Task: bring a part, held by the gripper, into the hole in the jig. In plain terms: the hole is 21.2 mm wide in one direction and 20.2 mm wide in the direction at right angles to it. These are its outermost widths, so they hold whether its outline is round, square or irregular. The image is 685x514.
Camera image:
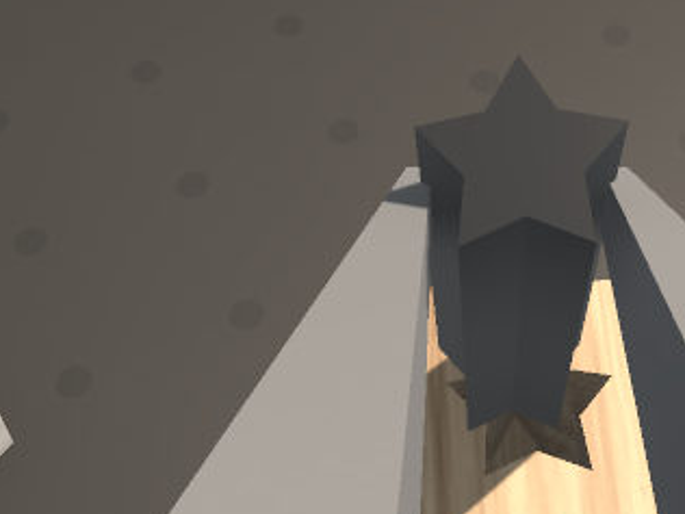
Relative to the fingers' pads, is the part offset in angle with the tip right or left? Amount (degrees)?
right, 1°
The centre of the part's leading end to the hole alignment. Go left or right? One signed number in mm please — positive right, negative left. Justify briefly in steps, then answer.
Tip at (510,368), hole at (531,404)
Gap along the axis ≈ 4.8 mm
Pushed straight in, it lands at (508,387)
Its miss has a component of 25.0 px left
Scale that way ≈ 7.99 px/mm
Offset = 25.0 / 7.99 = 3.1 mm
Answer: 3.1
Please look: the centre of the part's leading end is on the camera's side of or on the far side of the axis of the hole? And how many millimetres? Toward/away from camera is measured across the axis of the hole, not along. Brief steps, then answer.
Tip at (510,368), hole at (531,404)
Gap along the axis ≈ 4.8 mm
Pushed straight in, it lands at (508,387)
Its miss has a component of 14.0 px away from the camera
Scale that way ≈ 7.31 px/mm
Offset = 14.0 / 7.31 = 1.9 mm
Answer: far side, 1.9 mm
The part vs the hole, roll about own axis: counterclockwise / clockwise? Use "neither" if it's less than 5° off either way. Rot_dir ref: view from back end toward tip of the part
neither
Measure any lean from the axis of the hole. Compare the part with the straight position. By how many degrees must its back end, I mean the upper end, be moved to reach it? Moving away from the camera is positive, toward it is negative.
+14°
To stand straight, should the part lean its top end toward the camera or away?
away
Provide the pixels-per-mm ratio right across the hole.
8.0
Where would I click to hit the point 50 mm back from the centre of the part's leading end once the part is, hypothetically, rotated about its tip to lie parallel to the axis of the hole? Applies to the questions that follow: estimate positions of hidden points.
(532,115)
